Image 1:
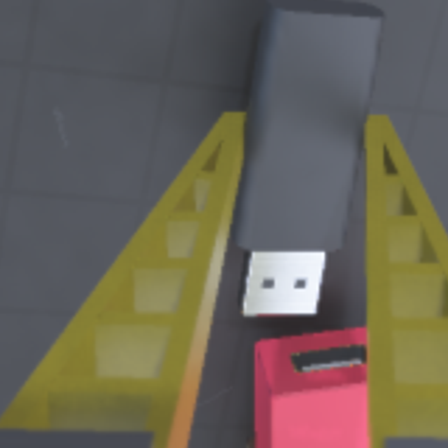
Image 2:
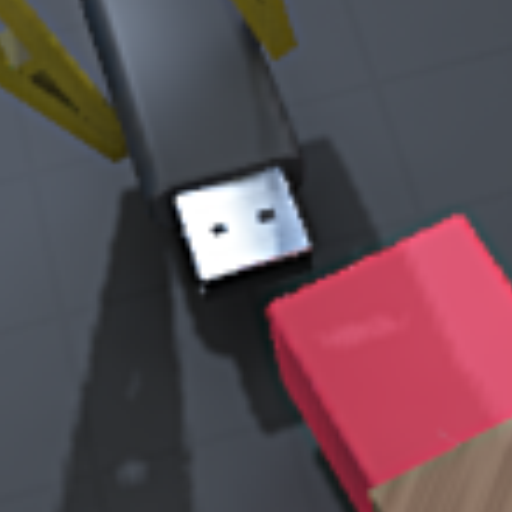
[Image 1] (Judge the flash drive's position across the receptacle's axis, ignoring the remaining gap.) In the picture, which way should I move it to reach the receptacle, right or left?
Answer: right

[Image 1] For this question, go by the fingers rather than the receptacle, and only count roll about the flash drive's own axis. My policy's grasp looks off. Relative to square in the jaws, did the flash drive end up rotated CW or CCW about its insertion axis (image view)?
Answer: CCW

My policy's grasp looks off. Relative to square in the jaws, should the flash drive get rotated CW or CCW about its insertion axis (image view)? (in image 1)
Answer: CW

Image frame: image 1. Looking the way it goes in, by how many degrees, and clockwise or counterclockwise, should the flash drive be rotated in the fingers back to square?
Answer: It should be rotated 17° clockwise back to square.

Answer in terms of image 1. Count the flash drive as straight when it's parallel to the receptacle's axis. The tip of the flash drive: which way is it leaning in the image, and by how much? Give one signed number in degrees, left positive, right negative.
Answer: 9°

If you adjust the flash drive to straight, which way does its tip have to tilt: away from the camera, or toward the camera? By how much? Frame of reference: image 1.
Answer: Away from the camera, 3 degrees
